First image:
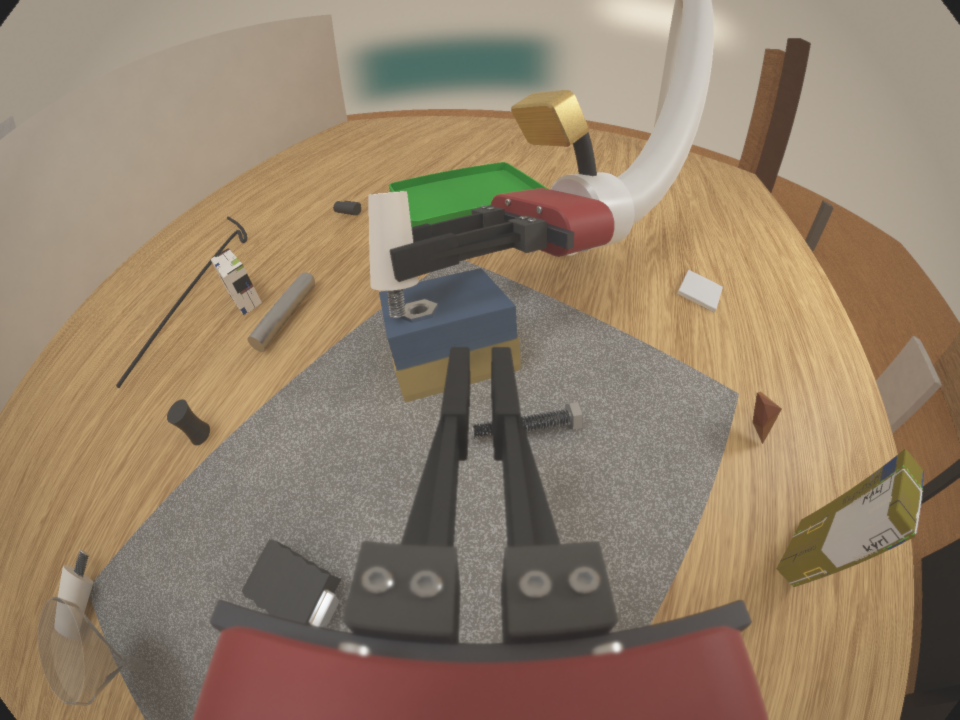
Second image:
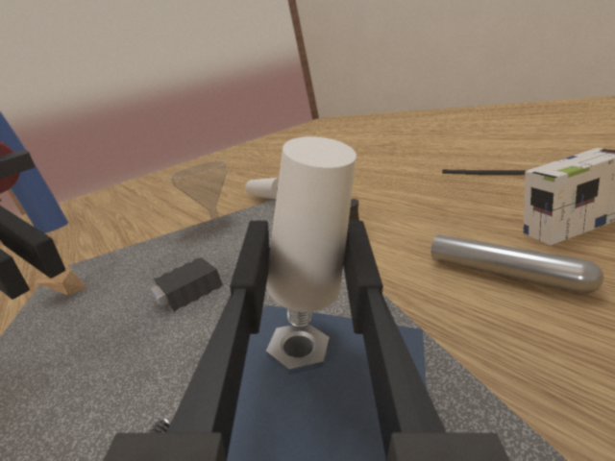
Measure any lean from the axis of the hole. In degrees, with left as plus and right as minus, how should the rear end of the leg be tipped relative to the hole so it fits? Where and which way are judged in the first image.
+7.2°
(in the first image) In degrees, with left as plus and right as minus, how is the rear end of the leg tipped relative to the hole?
-7.2°
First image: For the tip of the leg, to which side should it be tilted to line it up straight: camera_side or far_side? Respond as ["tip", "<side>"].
["tip", "far_side"]
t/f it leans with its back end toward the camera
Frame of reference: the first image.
false
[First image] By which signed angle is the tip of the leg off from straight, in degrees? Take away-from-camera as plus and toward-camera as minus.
-7.7°
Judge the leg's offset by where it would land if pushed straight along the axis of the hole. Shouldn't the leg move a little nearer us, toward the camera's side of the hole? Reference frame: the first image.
No
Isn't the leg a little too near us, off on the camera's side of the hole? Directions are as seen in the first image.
Yes
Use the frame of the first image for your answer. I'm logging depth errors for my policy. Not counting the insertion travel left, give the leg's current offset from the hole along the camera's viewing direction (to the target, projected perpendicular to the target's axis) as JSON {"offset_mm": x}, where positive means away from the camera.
{"offset_mm": -3.7}
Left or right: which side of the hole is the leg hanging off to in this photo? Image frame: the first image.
left
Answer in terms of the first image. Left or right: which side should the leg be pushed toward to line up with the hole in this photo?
right
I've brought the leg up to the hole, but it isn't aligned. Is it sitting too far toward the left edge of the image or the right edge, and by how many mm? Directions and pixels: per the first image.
The left edge, 13.1 mm
